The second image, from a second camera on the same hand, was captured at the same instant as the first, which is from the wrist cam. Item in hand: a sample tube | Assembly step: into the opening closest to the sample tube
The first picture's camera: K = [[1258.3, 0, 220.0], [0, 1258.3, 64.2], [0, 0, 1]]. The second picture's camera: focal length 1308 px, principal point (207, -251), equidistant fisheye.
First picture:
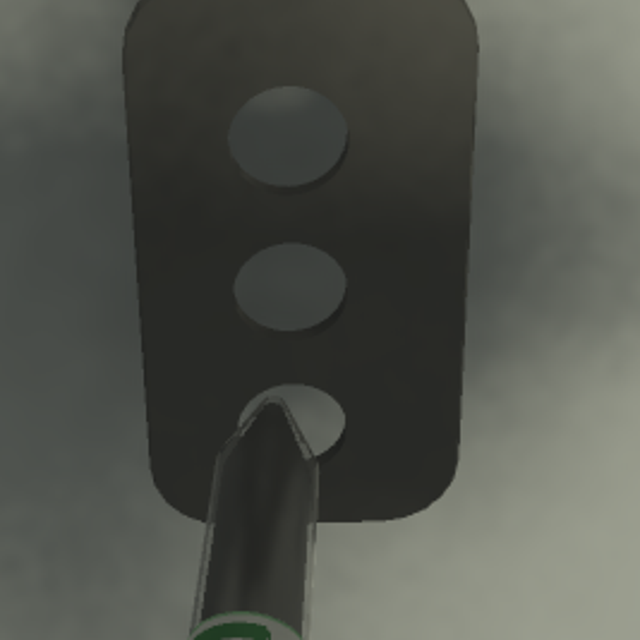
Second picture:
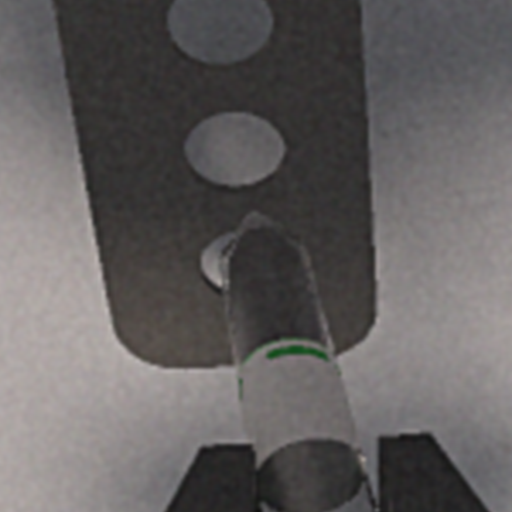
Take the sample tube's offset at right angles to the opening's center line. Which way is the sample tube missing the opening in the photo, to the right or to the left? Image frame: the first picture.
It's missing it to the left.
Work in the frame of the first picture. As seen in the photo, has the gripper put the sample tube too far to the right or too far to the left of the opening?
It has put it too far to the left.
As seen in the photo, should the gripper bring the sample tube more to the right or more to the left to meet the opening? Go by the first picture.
It should bring it more to the right.
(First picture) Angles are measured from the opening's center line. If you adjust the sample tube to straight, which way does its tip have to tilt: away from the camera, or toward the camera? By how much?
Away from the camera, 3.7 degrees
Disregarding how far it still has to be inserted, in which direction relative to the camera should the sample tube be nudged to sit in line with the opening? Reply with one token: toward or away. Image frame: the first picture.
toward
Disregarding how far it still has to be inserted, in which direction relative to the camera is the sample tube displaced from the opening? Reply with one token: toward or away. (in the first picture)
away
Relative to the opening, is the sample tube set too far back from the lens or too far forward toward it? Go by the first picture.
Too far back from the lens, 1.9 mm.
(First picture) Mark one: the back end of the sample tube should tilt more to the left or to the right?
right
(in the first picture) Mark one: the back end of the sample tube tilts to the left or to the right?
left
